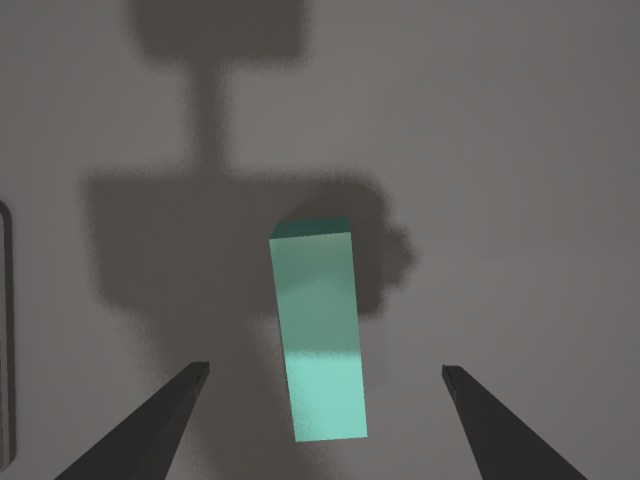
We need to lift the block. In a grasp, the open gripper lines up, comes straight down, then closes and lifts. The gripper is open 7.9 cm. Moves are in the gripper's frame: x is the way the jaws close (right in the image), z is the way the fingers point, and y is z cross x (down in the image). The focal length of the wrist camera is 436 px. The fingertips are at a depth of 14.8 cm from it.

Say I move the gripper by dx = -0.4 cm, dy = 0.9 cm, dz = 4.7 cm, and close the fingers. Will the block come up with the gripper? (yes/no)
yes

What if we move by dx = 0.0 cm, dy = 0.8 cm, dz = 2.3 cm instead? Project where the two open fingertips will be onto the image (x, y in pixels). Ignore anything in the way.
[227, 352] and [426, 355]

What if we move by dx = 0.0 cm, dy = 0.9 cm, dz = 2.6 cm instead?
[227, 351] and [423, 354]

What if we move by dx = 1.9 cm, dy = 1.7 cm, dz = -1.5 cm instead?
[259, 439] and [509, 444]
